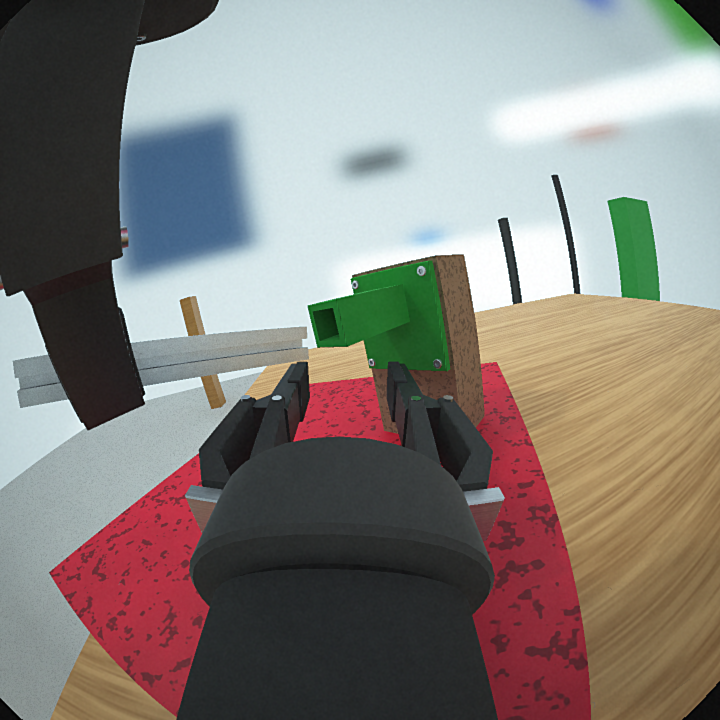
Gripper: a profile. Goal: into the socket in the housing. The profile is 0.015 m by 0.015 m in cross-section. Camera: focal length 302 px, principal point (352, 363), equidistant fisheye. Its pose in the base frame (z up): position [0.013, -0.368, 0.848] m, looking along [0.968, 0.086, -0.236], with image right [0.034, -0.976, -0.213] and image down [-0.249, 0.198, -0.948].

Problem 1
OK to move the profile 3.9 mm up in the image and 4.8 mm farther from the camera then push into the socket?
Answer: No. Tilt the profile's rear end 11° down in the image, pivoting on its tip. Roll it 3° counterclockwise, as seen from its rear end. Then make that move, and slide it straight in.
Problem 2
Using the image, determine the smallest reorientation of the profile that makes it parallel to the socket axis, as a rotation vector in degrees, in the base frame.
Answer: [-7, -8, 0]
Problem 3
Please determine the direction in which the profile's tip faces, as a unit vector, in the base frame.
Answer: [0.73, -0.65, -0.19]
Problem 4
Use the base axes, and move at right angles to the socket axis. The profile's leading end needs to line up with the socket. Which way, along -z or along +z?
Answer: +z
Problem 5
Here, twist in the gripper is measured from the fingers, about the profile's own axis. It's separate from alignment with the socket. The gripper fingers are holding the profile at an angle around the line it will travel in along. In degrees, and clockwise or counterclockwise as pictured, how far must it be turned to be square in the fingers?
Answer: 30 degrees, clockwise
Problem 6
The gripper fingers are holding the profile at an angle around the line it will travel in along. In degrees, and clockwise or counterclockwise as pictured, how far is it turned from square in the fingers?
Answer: 30 degrees, counterclockwise
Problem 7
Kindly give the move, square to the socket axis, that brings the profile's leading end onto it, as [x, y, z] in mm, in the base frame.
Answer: [3.5, 3.9, 3.2]
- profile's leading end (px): (298, 342)
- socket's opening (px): (325, 325)
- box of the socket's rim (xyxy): [312, 307, 340, 341]
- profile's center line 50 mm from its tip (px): (194, 355)
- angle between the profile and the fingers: 80°
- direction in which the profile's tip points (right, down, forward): [0.70, -0.13, 0.70]
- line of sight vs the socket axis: 50°
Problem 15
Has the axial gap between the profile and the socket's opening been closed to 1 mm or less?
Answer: no
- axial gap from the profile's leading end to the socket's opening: 23.4 mm
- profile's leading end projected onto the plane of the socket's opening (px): (333, 330)
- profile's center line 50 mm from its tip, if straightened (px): (199, 379)
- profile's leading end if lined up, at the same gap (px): (290, 336)
